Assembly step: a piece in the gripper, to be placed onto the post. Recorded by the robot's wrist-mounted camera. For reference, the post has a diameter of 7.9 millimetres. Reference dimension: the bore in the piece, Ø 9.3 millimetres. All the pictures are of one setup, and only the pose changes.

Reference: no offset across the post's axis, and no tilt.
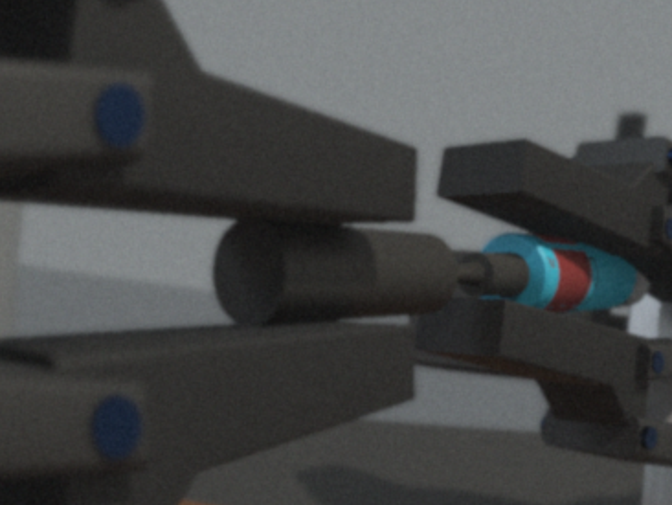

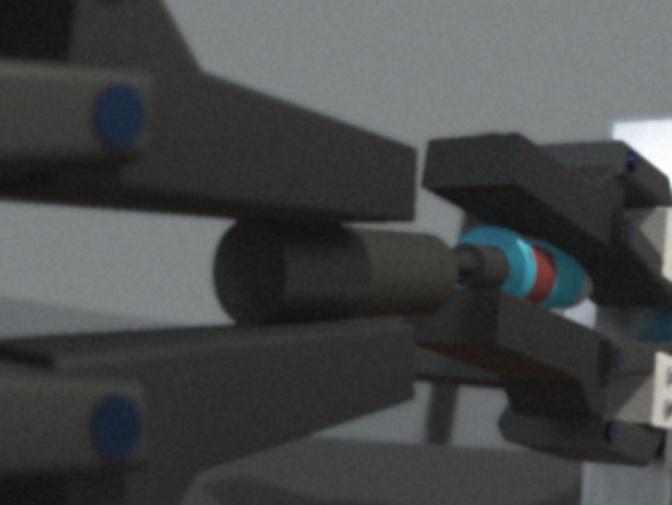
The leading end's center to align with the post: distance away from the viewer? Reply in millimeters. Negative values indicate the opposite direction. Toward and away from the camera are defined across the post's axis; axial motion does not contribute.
-0.6

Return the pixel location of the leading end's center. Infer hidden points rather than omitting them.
x=424, y=273

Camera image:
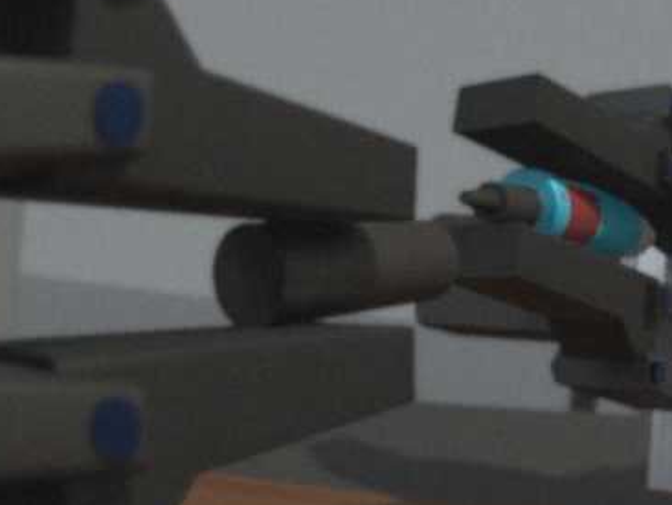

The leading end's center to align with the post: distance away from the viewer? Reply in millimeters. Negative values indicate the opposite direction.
+1.4

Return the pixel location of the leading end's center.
x=424, y=260

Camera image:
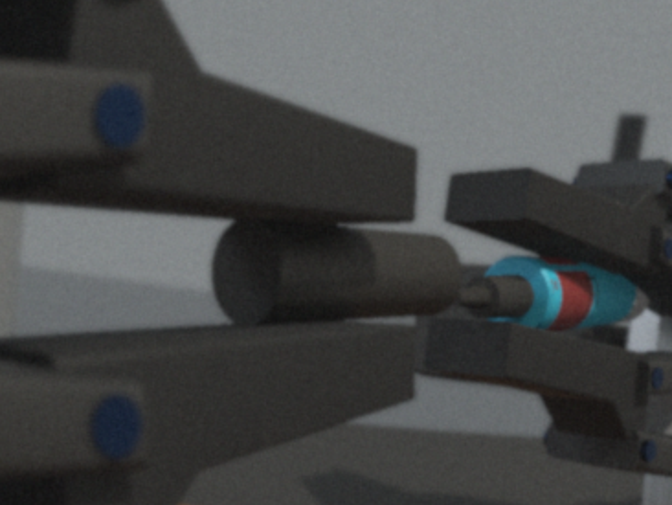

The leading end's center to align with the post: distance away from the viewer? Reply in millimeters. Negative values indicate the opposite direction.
+2.8

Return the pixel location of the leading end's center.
x=429, y=274

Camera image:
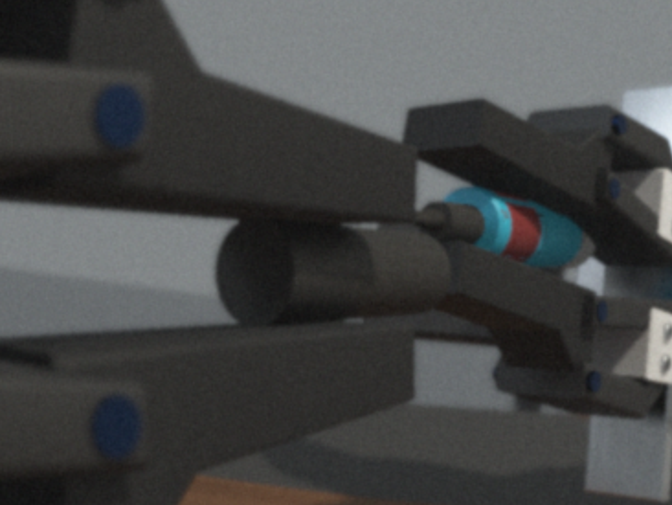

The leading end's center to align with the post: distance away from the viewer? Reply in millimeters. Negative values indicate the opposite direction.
+10.5

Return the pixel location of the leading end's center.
x=416, y=273
